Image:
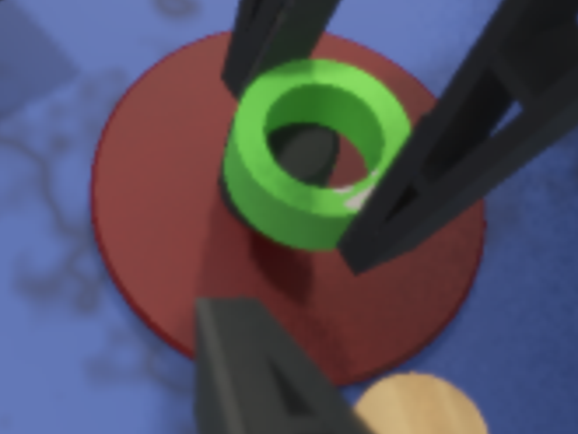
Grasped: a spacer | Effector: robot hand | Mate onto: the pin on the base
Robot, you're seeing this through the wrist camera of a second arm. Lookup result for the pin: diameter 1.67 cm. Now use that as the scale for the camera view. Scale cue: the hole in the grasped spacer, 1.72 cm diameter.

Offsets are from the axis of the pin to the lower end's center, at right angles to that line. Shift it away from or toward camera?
Away

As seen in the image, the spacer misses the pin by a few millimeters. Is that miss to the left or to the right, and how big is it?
To the right, 5.0 mm

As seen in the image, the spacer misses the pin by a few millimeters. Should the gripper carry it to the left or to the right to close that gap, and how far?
To the left, 5.0 mm
